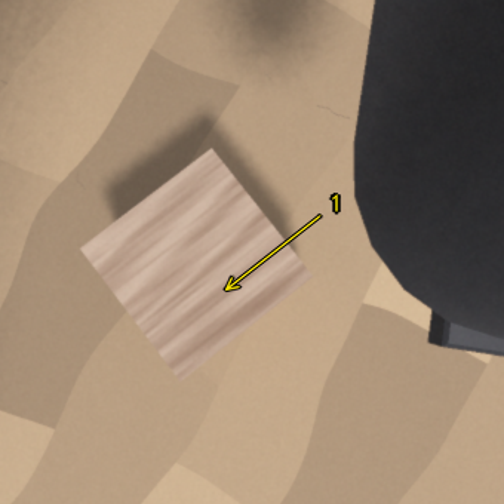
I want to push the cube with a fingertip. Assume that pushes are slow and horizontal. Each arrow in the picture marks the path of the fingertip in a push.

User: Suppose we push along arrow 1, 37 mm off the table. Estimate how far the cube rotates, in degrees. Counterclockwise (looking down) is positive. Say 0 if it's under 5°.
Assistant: -46

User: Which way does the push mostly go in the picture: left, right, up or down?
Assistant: left
